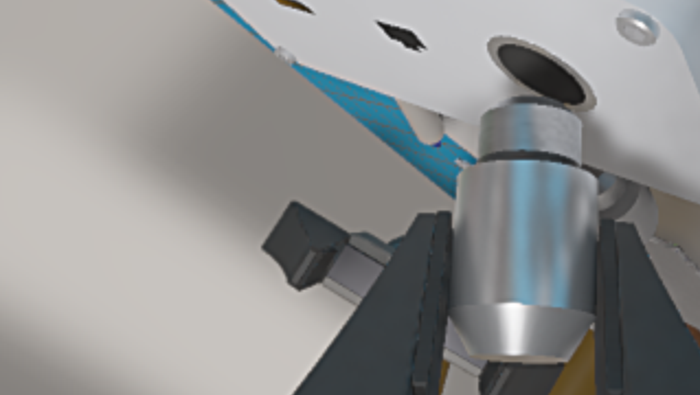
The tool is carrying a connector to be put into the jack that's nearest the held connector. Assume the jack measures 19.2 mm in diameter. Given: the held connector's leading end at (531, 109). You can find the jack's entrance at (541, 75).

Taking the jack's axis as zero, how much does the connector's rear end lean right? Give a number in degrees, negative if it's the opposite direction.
26
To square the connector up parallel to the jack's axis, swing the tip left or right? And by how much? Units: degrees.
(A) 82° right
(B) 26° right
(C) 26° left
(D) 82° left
B
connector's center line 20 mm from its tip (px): (526, 214)
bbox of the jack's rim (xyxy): [497, 43, 585, 104]
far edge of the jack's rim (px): (532, 90)
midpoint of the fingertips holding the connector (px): (525, 241)
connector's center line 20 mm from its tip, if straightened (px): (476, 200)
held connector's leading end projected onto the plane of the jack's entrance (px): (549, 79)
